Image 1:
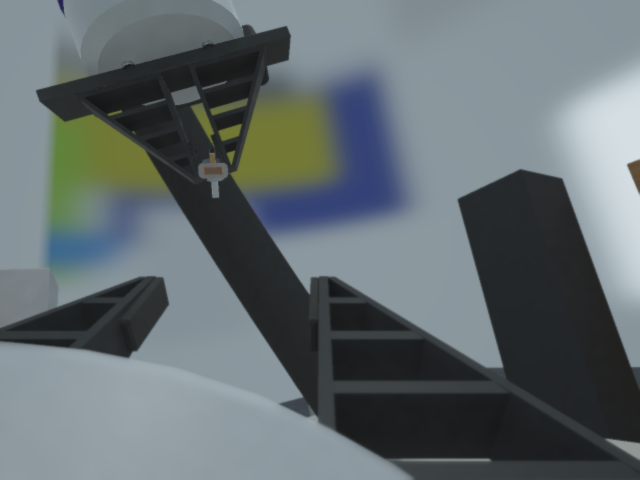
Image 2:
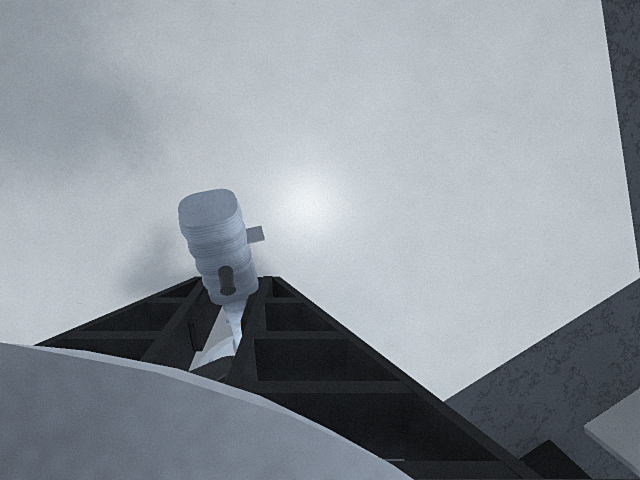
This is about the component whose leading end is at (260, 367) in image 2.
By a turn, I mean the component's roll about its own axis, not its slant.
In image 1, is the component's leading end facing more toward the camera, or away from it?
Toward
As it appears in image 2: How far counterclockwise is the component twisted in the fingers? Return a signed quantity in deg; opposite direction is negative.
17
